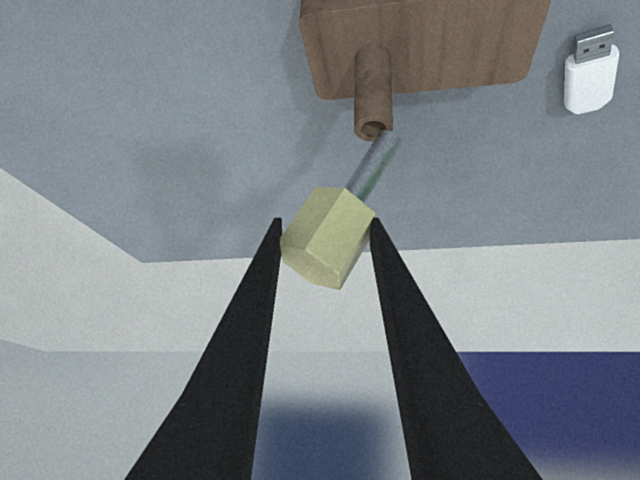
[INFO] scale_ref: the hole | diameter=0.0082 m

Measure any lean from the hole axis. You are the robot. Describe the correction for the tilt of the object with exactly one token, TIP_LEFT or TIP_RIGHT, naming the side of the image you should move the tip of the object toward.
TIP_LEFT
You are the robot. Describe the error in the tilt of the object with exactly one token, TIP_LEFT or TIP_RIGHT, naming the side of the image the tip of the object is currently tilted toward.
TIP_RIGHT
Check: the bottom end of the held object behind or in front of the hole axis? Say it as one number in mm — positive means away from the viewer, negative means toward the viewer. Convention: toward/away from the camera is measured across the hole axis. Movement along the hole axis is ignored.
-3.0
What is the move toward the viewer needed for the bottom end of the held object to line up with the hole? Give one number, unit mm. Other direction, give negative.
-3.0
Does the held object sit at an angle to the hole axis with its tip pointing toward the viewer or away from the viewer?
away
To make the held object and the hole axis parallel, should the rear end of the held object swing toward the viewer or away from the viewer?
away
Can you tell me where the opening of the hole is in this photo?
[373, 130]
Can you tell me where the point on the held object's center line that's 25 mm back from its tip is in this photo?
[353, 197]
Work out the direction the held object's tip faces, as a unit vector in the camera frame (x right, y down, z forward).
[0.50, -0.77, 0.40]
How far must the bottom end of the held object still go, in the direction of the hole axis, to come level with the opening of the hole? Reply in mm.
6.7 mm
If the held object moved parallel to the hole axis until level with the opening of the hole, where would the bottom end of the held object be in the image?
[389, 123]
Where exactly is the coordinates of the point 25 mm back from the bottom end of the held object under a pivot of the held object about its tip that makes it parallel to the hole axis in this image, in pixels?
[391, 207]
